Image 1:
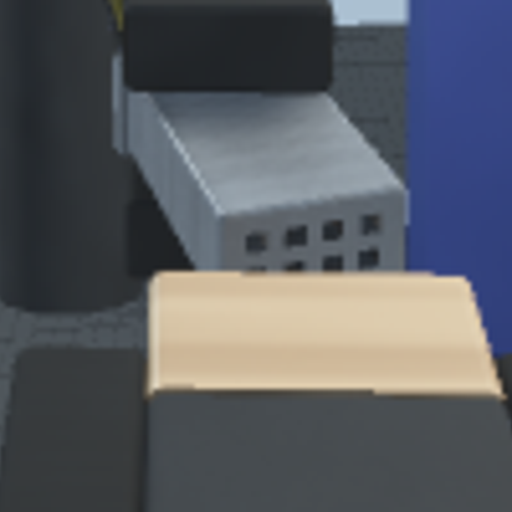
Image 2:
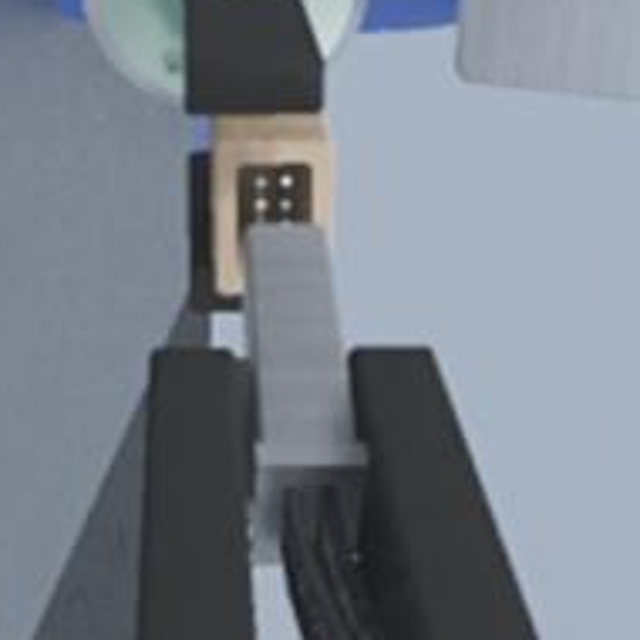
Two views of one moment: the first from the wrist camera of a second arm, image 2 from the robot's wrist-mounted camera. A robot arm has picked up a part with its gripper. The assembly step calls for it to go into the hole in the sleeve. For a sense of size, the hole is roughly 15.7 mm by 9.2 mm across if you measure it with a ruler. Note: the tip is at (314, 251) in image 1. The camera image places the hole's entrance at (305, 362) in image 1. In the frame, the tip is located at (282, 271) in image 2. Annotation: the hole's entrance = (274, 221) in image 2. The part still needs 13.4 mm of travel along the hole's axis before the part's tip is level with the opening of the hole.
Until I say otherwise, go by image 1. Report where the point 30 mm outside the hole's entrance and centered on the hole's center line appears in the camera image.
(278, 137)
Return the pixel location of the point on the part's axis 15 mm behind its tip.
(247, 154)
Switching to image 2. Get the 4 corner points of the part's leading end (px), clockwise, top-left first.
(244, 222), (327, 222), (318, 315), (241, 315)
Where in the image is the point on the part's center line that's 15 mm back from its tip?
(294, 393)
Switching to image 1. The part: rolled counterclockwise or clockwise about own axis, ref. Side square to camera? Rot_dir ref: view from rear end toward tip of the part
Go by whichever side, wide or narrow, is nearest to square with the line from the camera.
counterclockwise
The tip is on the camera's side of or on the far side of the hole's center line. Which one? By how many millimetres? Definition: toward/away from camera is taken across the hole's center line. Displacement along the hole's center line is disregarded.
0.5 mm to the far side
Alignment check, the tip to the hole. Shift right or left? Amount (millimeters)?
1.6 mm left
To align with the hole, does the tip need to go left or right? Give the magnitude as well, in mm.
1.6 mm left
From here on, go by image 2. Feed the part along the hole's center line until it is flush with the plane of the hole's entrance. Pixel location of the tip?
(272, 209)
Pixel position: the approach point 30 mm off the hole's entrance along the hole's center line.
(301, 384)
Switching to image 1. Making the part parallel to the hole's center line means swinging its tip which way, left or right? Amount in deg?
17 degrees left
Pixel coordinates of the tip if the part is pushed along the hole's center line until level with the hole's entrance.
(330, 366)
